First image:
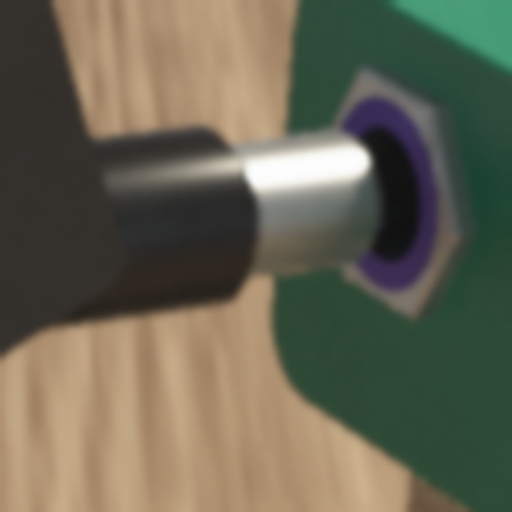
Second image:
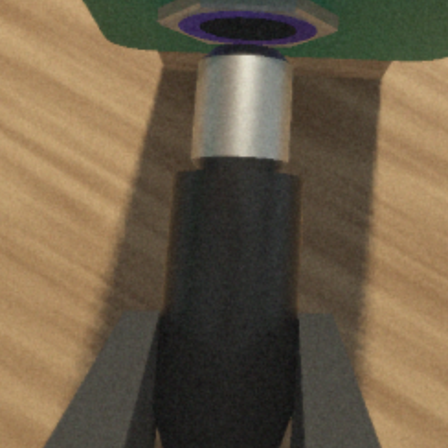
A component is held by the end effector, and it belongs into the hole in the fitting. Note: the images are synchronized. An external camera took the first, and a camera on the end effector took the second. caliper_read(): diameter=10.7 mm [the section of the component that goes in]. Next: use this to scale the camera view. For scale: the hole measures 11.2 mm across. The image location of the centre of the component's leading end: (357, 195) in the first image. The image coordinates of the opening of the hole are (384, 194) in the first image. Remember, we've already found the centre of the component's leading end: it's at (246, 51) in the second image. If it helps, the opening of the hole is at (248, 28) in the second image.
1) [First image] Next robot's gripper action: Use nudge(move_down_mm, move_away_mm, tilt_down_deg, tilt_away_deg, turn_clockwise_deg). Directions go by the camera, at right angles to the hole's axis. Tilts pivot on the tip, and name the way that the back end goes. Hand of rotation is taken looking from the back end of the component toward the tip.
nudge(0.2, 0.1, 0, 0, 0)
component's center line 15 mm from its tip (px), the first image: (197, 217)
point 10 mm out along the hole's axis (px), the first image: (280, 208)
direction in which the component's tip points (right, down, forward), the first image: [0.83, -0.20, 0.52]
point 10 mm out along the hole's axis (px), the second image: (243, 116)
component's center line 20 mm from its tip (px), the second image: (235, 234)
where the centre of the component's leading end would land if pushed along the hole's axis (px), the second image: (248, 28)
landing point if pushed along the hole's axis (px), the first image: (384, 192)
